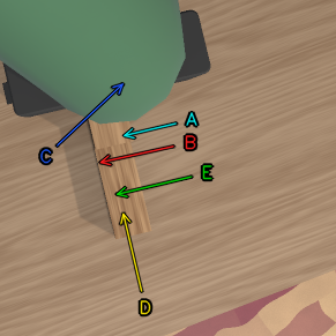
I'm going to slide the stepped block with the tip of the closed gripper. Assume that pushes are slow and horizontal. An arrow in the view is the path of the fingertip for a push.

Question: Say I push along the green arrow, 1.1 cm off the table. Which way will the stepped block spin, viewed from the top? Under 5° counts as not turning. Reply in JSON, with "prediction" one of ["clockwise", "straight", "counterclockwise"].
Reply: {"prediction": "clockwise"}
